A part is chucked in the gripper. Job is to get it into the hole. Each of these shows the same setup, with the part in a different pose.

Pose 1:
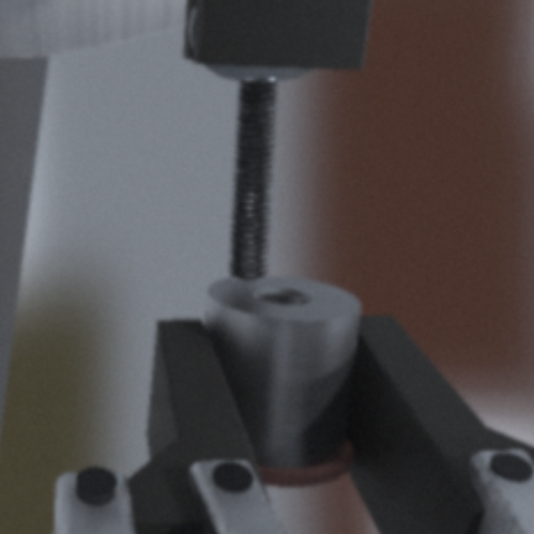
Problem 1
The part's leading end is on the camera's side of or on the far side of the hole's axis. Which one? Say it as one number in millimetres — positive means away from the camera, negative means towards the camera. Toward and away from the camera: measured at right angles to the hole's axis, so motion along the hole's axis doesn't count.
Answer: +4
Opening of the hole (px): (282, 296)
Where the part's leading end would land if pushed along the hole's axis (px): (247, 285)

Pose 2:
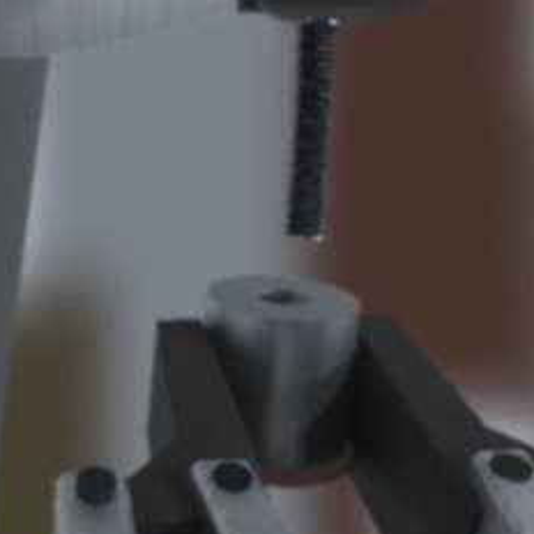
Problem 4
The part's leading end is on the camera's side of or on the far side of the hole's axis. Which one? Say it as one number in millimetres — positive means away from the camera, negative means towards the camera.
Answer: -2
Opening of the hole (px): (282, 296)
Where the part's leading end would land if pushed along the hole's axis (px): (297, 302)

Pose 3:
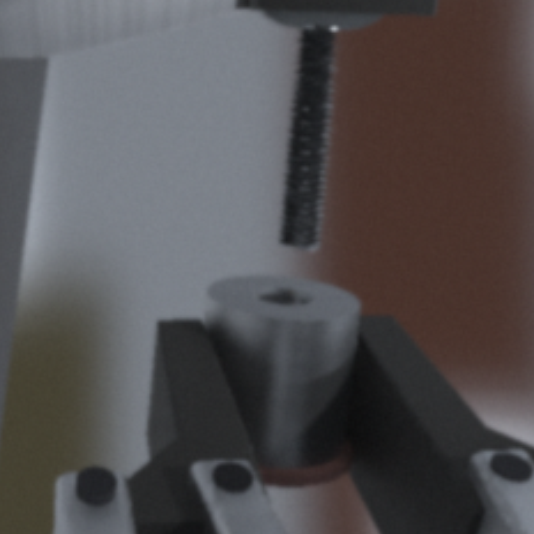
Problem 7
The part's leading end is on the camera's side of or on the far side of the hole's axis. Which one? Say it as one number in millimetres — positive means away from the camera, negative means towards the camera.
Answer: -4
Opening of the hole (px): (282, 296)
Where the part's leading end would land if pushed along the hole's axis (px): (292, 304)

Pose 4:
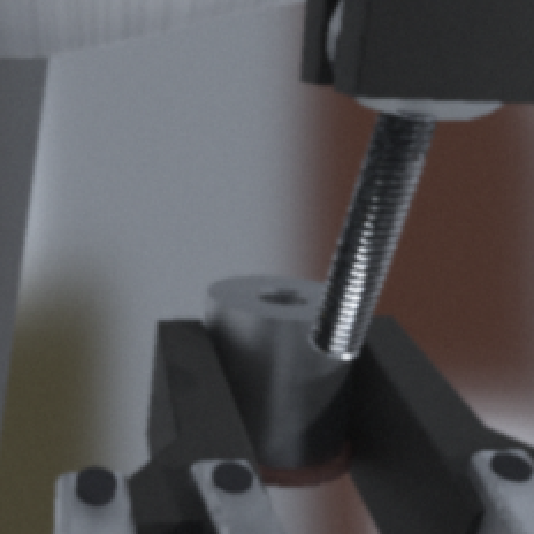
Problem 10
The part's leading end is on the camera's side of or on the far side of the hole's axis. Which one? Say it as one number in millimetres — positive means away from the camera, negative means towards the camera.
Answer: -26
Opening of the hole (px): (282, 296)
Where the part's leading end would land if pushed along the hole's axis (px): (331, 365)

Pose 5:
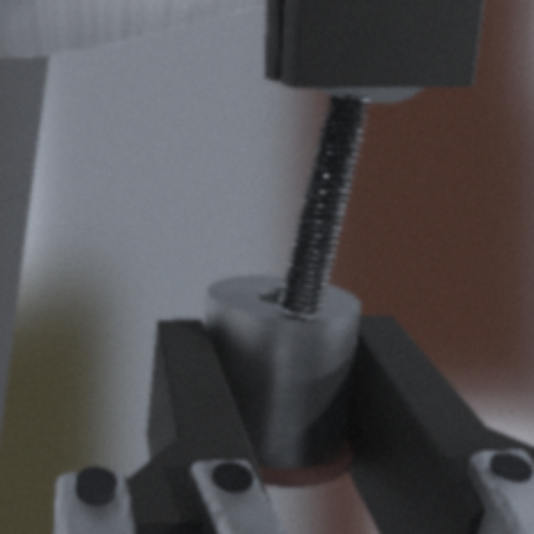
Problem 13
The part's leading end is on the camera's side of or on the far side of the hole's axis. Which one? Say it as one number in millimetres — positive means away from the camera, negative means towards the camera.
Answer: -8
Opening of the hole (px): (282, 296)
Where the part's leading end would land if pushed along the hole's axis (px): (297, 314)

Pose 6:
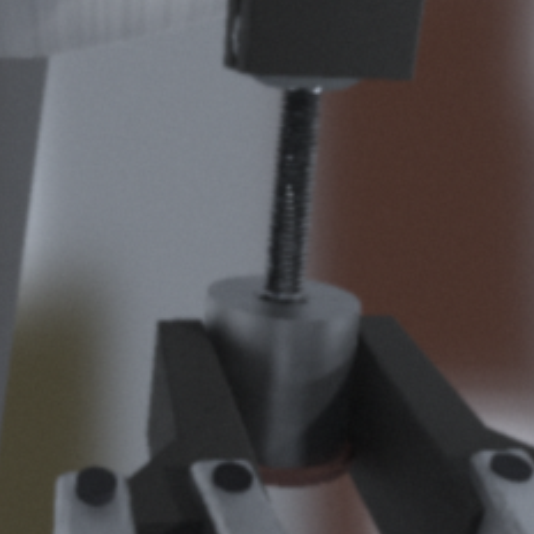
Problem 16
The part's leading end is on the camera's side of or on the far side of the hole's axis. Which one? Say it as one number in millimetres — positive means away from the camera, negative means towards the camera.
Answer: 0
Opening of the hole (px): (282, 296)
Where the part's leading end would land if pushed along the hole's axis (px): (282, 296)

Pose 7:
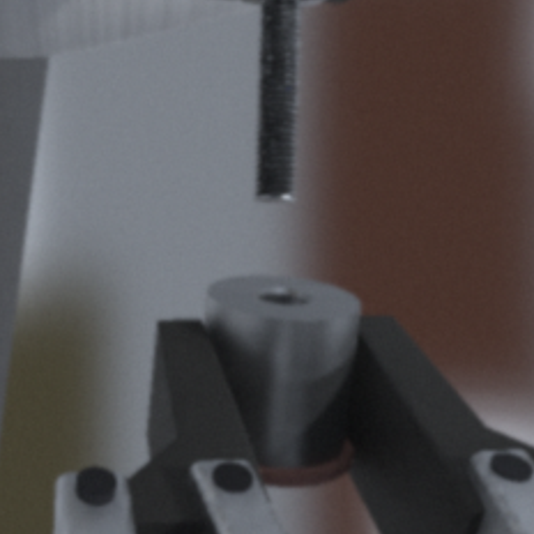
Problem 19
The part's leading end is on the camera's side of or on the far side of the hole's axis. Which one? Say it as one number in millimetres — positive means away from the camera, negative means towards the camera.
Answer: +3
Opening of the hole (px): (282, 296)
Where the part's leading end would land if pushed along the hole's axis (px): (266, 288)

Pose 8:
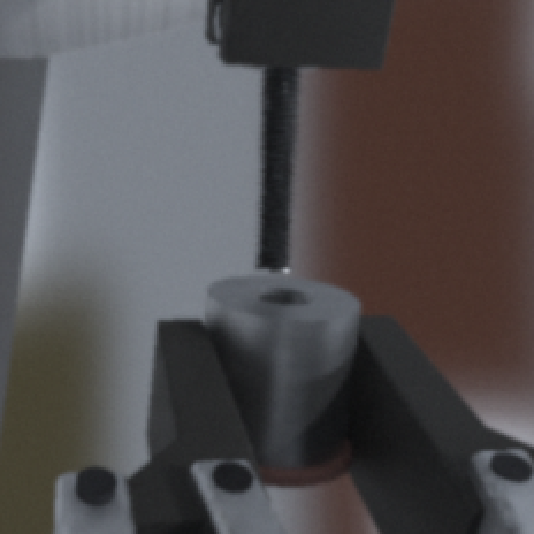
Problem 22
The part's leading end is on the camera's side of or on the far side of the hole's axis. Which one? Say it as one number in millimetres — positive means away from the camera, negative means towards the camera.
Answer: +1
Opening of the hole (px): (282, 296)
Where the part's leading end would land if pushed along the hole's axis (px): (270, 292)
